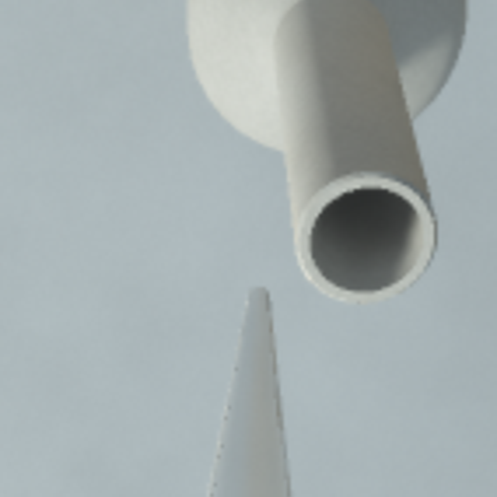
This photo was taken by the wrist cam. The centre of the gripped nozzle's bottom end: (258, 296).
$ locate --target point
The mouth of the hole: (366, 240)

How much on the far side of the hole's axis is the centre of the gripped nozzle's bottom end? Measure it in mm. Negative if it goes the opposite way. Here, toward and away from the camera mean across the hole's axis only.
-8

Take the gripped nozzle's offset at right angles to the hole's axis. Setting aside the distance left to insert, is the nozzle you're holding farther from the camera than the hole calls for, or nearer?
Nearer

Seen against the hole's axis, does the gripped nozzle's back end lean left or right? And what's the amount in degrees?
3° left

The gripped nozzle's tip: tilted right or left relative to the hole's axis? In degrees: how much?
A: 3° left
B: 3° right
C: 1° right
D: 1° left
B

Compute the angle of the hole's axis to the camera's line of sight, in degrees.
24

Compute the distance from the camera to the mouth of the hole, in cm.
20.1 cm

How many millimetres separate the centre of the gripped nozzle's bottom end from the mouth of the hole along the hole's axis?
26 mm

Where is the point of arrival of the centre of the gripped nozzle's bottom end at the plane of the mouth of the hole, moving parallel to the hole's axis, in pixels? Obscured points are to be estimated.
(249, 178)

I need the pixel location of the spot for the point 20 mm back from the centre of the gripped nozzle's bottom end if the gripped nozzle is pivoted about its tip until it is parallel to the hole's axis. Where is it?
(267, 410)
